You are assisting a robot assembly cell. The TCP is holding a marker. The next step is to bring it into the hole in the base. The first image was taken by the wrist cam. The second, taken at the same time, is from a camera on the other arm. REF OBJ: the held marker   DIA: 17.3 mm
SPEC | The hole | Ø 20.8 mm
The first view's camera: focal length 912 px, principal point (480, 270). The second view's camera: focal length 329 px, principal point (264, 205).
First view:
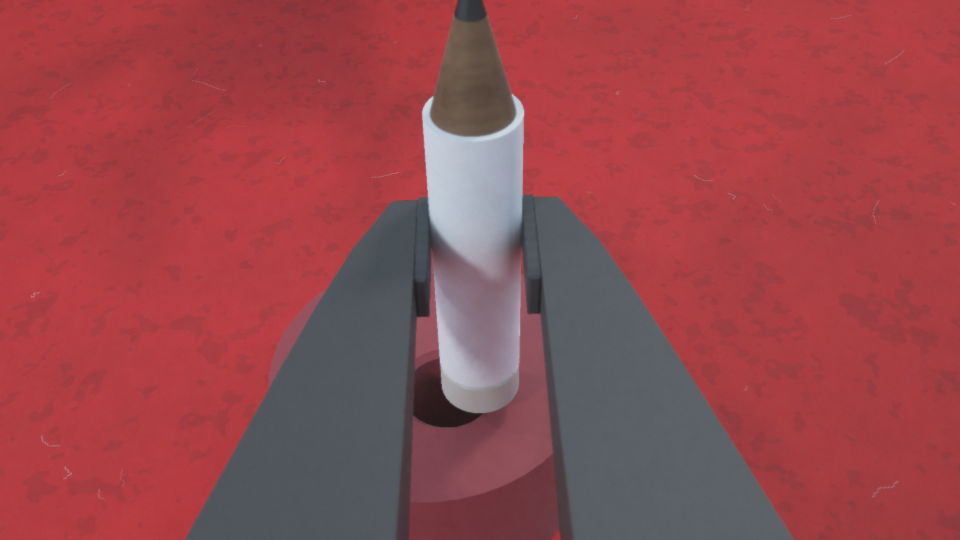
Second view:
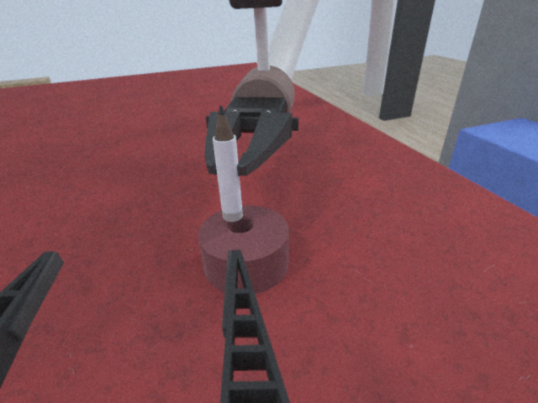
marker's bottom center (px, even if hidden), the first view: (480, 385)
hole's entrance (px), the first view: (448, 387)
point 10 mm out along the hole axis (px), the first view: (446, 358)
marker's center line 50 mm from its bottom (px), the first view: (475, 213)
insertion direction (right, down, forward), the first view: [0.02, 0.73, 0.69]
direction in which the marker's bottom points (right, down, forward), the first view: [0.02, 0.73, 0.69]
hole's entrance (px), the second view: (240, 224)
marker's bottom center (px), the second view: (232, 216)
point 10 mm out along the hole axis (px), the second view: (239, 215)
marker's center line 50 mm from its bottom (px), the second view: (227, 164)
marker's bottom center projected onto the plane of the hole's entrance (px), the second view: (233, 221)
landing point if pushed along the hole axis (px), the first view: (480, 399)
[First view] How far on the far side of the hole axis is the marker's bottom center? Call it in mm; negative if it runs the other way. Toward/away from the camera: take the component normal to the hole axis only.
-4.0
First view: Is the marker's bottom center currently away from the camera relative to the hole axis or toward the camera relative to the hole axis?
toward
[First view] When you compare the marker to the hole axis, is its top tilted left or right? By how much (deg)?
0°
